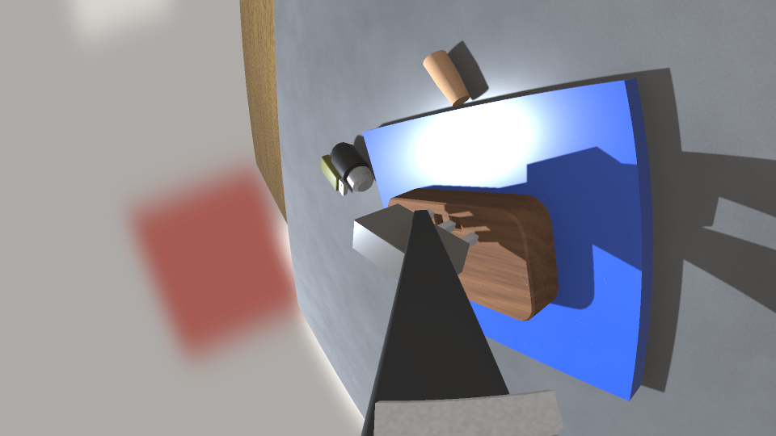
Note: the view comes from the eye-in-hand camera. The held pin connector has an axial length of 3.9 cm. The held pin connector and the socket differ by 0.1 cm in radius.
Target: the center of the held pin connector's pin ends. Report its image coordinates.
(451, 225)
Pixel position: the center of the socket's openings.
(438, 220)
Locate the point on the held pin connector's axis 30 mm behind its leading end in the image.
(403, 248)
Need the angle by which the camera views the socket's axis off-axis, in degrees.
58°
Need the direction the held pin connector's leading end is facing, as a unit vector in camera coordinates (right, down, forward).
[0.71, -0.28, 0.64]
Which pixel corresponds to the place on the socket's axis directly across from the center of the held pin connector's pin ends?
(433, 222)
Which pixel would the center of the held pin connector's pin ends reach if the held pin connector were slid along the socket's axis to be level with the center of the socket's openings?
(456, 222)
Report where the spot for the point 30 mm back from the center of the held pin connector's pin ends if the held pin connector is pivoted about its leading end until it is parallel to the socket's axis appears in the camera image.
(393, 252)
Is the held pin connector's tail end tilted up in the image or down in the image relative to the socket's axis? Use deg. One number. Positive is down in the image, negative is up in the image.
0
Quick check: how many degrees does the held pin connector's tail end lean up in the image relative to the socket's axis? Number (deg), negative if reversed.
0
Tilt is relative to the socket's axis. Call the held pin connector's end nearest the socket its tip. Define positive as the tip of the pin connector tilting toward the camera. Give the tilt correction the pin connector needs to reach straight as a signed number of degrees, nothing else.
15
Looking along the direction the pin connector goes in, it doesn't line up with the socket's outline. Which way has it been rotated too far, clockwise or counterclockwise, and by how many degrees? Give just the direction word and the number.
clockwise 25
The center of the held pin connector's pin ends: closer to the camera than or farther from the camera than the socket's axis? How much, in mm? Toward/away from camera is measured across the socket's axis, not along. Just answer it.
closer, 12.6 mm
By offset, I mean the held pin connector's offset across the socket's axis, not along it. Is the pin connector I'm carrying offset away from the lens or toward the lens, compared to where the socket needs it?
It's offset toward the lens.
